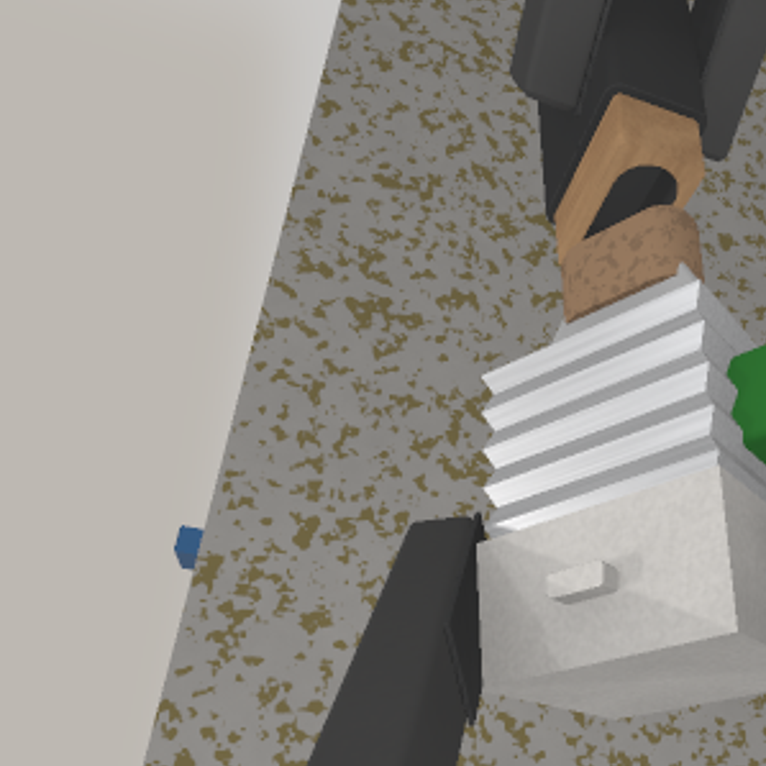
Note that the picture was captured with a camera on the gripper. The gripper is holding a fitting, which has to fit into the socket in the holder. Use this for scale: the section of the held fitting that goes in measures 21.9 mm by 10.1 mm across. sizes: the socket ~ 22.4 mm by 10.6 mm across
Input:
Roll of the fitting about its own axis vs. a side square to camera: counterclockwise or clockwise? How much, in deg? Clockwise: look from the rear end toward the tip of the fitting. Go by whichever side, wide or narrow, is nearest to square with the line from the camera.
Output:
28° counterclockwise
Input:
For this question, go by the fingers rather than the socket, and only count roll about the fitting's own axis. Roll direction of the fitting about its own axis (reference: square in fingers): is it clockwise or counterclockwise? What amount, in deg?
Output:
28° counterclockwise
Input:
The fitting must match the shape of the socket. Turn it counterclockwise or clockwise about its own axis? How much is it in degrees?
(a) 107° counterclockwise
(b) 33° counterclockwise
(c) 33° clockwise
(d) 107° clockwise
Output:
b
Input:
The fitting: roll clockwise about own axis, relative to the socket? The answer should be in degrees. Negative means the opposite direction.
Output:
33
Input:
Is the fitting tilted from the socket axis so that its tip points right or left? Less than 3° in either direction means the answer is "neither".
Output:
neither
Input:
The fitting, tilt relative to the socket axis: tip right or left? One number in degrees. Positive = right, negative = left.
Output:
1
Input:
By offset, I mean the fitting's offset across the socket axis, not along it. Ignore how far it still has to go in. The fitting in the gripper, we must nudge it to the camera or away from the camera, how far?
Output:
Away from the camera, 8.5 mm.
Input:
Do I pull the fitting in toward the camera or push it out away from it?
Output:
Push it out away from the camera, 8.5 mm.
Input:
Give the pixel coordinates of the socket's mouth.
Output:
(628, 220)
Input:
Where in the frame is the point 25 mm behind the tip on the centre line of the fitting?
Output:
(640, 395)
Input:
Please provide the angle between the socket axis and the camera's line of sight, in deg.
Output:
46
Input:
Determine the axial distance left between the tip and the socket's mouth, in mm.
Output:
12.8
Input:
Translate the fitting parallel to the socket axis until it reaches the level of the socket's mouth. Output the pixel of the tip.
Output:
(620, 178)
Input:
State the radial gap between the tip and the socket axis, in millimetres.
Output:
8.5
